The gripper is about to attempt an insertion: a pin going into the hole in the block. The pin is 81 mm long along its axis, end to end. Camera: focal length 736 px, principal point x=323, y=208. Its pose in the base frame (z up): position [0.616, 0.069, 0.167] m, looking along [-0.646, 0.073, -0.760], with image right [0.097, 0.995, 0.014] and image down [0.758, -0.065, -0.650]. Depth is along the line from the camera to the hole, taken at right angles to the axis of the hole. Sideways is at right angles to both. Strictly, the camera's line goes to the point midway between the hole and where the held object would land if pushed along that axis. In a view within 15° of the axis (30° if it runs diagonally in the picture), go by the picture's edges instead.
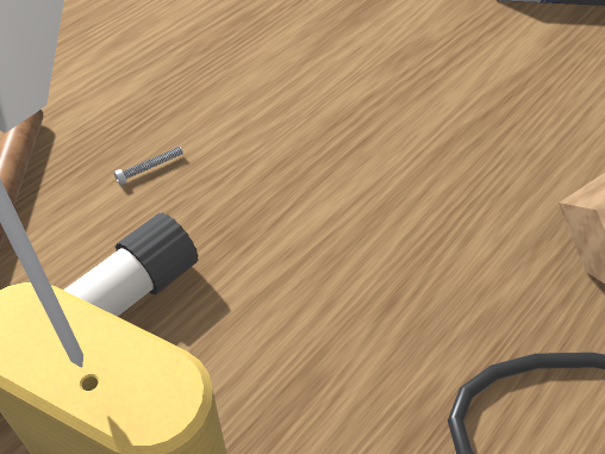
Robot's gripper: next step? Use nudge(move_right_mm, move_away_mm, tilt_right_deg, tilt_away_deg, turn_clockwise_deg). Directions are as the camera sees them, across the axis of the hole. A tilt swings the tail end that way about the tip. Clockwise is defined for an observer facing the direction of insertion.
nudge(0.0, -0.1, 0, 0, 0)
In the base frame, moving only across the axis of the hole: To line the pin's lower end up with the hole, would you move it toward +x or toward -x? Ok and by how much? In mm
0.1 mm +x
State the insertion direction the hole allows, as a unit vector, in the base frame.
[0.00, 0.00, -1.00]
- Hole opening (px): x=89, y=382
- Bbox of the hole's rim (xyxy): [81, 375, 97, 390]
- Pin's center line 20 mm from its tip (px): x=47, y=297
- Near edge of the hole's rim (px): x=92, y=389
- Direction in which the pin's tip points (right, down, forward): [-0.01, 0.65, 0.76]
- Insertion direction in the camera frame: [-0.01, 0.65, 0.76]
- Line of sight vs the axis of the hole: 31 deg
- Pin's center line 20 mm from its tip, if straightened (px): x=47, y=297
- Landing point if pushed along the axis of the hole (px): x=89, y=382
